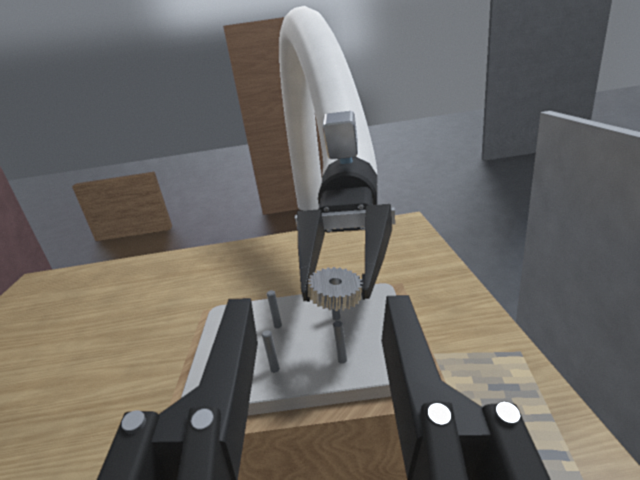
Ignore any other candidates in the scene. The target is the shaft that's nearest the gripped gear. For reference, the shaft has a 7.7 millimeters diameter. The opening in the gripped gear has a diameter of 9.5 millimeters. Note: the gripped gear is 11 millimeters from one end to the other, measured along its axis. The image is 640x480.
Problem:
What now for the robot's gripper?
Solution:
Tilt the gripped gear's upper end 8 degrees left, pivoting on its lower end. Shift the gripped gear 0.8 mm left and 2.4 mm toward the camera. Then guide it straight on.
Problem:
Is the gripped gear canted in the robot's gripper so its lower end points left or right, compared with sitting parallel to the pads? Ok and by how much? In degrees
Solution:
Left, 9 degrees
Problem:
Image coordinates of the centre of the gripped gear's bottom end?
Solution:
(334, 294)
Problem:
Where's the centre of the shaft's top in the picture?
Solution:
(337, 323)
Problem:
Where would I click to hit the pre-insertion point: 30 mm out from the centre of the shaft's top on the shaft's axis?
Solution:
(333, 290)
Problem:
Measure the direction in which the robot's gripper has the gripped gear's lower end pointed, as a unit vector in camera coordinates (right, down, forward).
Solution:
[-0.02, 0.88, 0.47]
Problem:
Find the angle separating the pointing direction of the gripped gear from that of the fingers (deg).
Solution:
88 degrees
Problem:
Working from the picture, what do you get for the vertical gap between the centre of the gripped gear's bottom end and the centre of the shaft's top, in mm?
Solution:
24.9 mm
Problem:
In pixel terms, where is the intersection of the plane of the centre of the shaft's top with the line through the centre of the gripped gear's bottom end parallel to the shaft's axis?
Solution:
(338, 321)
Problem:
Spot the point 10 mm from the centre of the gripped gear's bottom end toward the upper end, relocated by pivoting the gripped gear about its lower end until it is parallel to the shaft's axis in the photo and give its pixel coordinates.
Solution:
(333, 283)
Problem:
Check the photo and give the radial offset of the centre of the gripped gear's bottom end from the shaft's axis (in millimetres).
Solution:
2.6 mm
